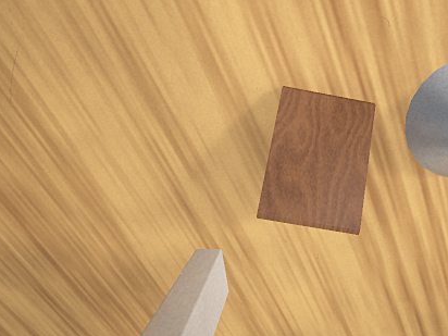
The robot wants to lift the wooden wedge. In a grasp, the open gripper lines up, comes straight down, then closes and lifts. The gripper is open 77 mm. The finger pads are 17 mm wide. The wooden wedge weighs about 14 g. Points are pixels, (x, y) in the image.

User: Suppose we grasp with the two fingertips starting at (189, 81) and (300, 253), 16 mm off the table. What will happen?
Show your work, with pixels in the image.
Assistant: Way in: clear.
The fingers overlap it by 11 mm from their tips.
They meet a corner or a slope.
That's too steep for friction to hold.
Answer: It slips out as the fingers close.
